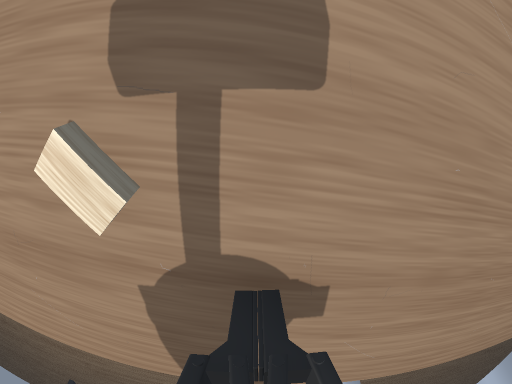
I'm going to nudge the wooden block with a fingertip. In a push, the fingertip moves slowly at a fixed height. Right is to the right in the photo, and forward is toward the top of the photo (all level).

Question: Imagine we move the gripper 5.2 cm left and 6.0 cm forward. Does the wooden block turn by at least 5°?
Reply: Yes.

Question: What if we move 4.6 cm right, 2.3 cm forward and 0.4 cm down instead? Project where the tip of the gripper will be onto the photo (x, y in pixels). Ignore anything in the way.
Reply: [357, 254]

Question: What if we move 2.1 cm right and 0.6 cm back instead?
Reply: [300, 307]

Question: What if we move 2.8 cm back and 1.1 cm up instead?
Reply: [257, 349]
